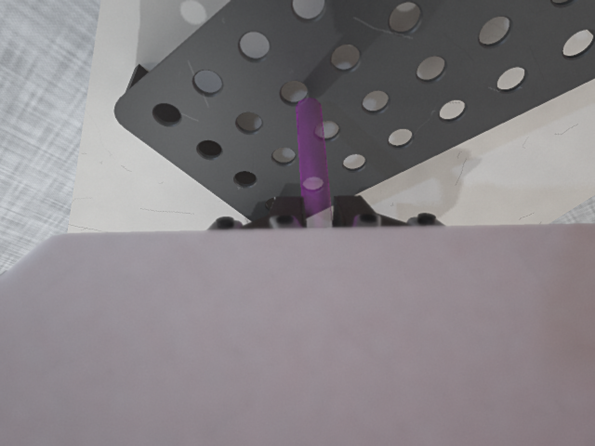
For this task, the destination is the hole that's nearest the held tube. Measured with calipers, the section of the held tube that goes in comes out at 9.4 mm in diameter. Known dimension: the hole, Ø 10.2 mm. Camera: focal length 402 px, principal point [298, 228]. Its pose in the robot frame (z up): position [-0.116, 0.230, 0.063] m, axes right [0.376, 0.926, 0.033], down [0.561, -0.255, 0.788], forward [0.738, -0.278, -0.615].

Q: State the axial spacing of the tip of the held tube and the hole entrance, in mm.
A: 5.8 mm
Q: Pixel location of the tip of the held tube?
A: [308, 106]
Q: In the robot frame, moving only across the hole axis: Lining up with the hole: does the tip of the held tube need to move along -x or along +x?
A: -x
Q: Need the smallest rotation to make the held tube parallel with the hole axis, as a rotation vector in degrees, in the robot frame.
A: [-3, -11, 0]
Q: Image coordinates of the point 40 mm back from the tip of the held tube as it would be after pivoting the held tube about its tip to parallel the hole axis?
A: [314, 182]
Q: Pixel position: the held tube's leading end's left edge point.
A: [297, 106]
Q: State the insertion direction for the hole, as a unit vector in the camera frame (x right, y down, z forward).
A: [-0.03, -0.79, 0.62]
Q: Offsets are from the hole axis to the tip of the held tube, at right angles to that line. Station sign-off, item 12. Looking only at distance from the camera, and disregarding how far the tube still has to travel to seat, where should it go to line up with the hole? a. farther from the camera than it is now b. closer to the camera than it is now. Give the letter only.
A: b
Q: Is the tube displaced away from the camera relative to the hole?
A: Yes
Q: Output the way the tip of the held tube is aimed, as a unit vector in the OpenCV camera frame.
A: [-0.05, -0.89, 0.45]
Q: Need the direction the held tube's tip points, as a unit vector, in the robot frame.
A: [-0.19, 0.06, -0.98]
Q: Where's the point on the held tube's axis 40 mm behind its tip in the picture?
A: [315, 197]
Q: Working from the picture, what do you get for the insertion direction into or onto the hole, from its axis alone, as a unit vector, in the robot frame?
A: [0.00, 0.00, -1.00]
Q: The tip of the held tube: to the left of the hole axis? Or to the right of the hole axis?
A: Right
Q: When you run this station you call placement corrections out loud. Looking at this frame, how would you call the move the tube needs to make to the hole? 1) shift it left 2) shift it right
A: 1
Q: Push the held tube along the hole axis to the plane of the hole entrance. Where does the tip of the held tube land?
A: [307, 96]
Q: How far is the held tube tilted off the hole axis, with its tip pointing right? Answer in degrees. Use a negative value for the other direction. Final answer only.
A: 0
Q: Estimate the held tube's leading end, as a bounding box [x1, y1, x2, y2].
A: [297, 97, 319, 113]
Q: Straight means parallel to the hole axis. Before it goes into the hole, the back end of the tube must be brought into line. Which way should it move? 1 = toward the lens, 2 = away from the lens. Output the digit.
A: 1
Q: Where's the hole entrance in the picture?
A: [294, 93]
